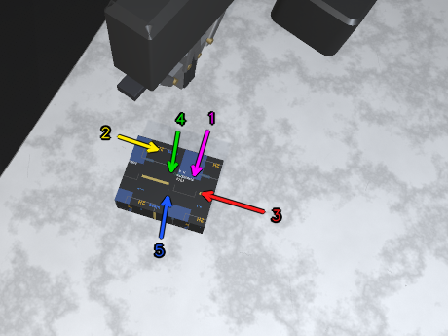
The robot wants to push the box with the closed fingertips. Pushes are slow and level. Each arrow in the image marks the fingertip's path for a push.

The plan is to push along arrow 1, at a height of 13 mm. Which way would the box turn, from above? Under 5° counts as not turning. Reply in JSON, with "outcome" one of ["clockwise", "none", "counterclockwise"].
{"outcome": "clockwise"}

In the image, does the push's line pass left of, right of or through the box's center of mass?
Right of it

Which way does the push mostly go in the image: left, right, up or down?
down
